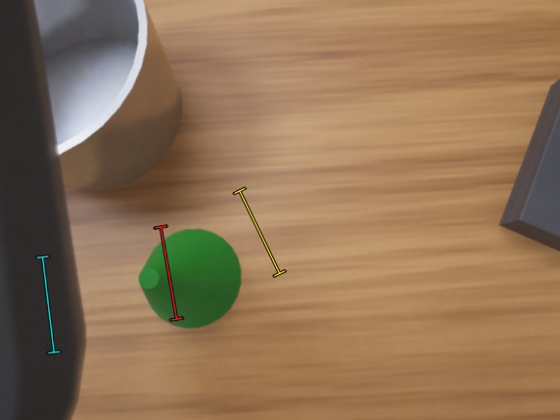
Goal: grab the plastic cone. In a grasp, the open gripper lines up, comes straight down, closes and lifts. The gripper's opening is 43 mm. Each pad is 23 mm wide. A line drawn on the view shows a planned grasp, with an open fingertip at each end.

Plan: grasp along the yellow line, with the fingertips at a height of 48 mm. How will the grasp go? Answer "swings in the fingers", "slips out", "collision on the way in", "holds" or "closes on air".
closes on air
